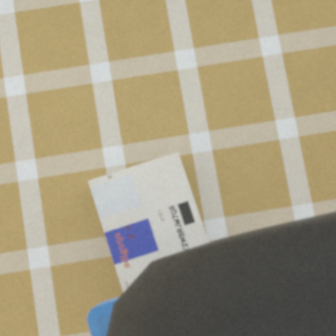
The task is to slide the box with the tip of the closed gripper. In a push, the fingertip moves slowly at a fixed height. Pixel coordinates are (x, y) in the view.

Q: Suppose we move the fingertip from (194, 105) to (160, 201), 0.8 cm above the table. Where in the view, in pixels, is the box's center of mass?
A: (152, 228)

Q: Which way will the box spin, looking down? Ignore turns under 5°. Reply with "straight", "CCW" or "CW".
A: straight
